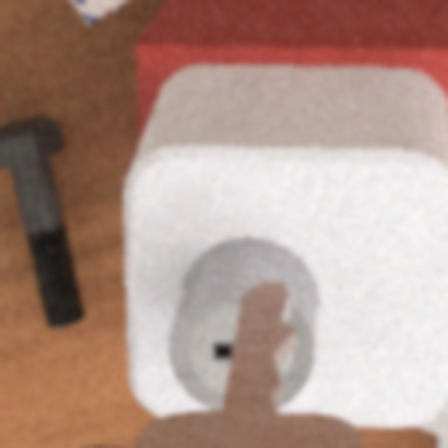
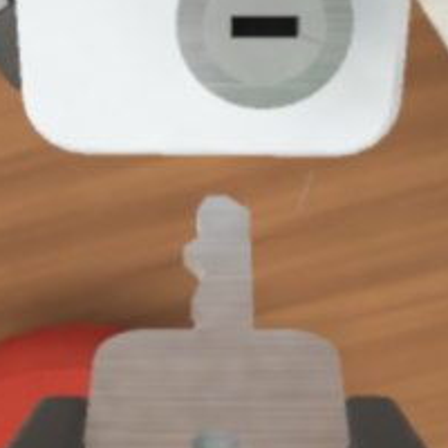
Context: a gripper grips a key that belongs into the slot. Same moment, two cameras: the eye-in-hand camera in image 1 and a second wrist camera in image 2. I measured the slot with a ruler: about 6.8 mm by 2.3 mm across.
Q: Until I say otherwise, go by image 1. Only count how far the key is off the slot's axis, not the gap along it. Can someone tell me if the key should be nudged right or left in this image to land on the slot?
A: It should be nudged left.
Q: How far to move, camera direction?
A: 15 mm away from the camera.
